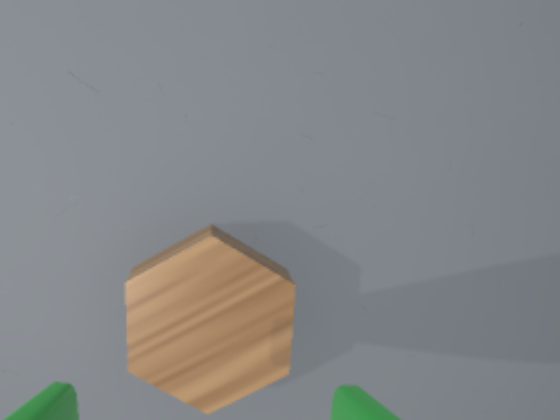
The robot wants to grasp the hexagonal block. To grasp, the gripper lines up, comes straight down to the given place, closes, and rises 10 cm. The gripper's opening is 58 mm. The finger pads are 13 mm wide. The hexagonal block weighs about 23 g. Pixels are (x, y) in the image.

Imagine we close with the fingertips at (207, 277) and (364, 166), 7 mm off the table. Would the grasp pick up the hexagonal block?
No.
